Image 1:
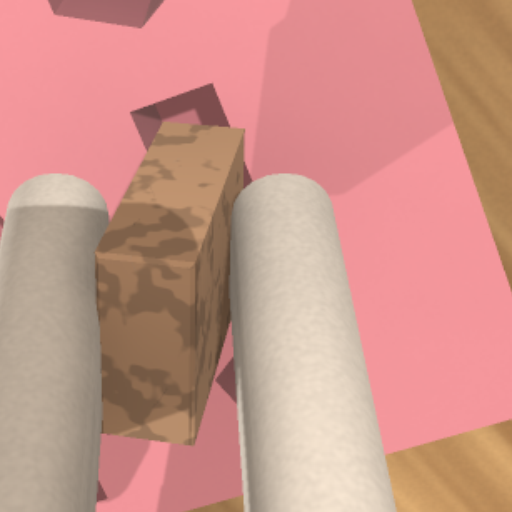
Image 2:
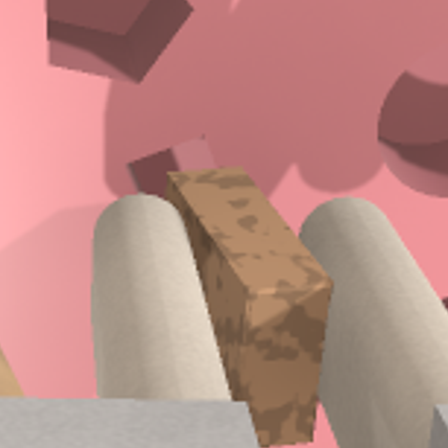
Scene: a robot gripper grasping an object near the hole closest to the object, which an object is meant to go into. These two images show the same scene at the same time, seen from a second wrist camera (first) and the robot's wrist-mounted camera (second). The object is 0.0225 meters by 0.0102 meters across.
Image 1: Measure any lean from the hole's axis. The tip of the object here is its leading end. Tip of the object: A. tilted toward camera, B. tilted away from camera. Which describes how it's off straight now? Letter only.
A
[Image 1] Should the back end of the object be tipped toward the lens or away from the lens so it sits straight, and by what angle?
Toward the lens, 4.1°
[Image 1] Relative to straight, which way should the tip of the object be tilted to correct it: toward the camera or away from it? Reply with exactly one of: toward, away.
away
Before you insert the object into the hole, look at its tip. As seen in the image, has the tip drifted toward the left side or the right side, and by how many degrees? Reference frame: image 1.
The right side, 7.8 degrees
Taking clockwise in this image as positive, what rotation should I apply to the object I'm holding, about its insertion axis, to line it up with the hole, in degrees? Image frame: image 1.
-22.3°
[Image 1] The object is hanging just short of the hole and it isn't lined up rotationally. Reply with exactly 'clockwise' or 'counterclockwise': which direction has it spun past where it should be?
clockwise
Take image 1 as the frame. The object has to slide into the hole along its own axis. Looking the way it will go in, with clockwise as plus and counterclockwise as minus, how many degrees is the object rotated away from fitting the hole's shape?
+22.3°
